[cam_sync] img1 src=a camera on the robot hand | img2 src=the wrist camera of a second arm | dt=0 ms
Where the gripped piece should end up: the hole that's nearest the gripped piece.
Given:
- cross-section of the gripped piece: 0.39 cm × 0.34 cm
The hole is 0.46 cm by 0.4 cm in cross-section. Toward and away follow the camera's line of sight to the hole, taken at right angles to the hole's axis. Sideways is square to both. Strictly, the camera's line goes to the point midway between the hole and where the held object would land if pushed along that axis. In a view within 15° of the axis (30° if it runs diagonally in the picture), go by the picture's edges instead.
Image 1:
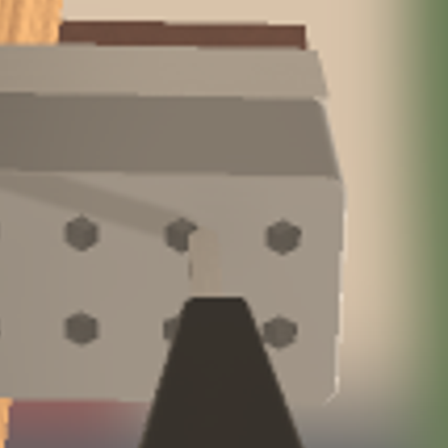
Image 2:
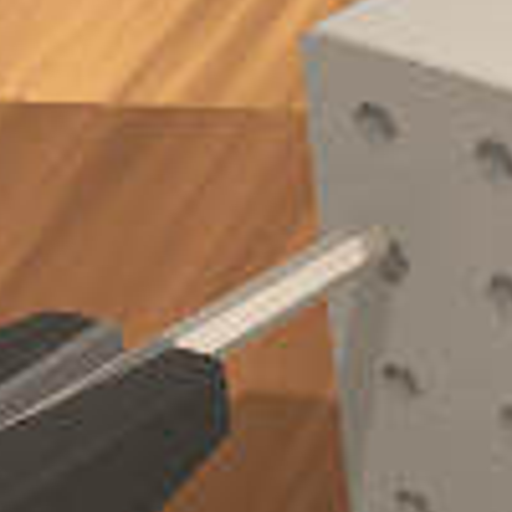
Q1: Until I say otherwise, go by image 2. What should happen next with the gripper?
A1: Shift the gripped piece 2 mm down in the image and 1 mm away from the camera. Then slide it straight in.
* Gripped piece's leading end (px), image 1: [203, 240]
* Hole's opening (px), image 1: [182, 235]
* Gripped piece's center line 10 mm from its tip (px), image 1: [206, 292]
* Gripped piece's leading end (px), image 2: [373, 239]
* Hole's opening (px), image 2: [388, 259]
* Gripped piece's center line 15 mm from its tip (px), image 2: [233, 321]
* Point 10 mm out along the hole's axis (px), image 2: [297, 317]
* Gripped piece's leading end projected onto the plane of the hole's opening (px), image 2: [384, 232]
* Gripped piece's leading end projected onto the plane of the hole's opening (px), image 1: [202, 234]
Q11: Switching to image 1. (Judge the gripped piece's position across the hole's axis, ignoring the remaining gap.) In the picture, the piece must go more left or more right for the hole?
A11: More left
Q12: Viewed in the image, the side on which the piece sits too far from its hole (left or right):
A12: Right
